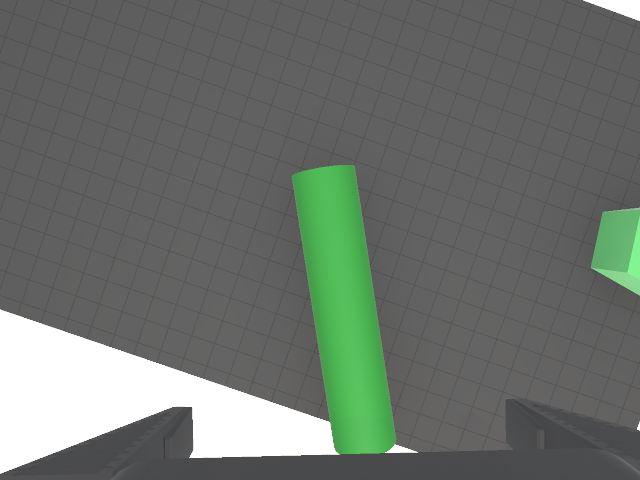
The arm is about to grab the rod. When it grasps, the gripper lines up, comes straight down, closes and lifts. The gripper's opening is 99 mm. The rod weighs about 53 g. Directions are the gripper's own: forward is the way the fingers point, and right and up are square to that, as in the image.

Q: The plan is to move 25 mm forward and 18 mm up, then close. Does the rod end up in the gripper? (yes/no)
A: no

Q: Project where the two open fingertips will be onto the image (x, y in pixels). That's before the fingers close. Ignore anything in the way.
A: [210, 351] and [475, 345]

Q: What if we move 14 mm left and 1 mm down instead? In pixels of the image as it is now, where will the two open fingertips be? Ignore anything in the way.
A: [150, 433] and [462, 425]
